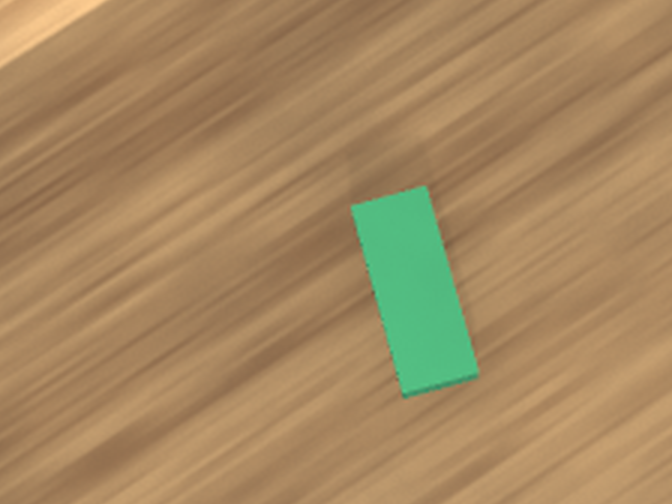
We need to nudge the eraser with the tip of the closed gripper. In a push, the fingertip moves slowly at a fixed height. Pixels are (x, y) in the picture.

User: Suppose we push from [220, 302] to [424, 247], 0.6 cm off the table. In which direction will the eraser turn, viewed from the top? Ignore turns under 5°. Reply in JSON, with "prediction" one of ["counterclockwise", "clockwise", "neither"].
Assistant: {"prediction": "clockwise"}
